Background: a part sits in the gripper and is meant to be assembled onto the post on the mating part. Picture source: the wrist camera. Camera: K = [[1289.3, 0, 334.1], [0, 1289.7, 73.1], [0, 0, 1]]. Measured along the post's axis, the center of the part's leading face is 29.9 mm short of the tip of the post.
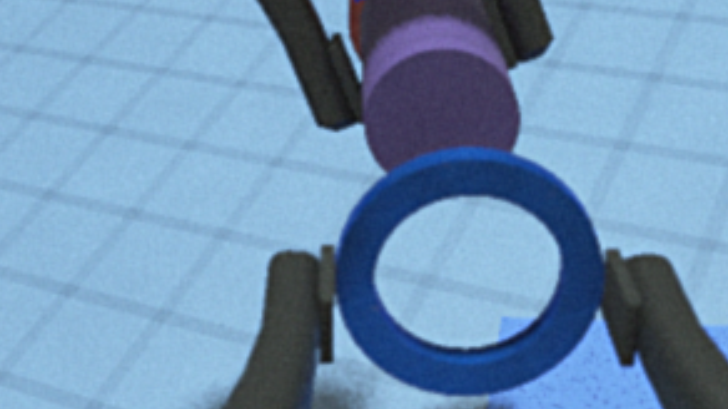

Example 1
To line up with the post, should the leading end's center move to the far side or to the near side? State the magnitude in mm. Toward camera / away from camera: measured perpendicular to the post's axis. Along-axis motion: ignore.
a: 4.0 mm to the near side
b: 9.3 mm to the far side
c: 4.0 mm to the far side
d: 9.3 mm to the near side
d
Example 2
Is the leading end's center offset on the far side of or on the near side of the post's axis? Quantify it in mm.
Far side, 9.3 mm
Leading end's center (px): [466, 267]
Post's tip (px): [442, 122]
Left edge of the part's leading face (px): [337, 289]
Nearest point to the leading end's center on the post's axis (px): [457, 207]
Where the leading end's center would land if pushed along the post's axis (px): [450, 175]
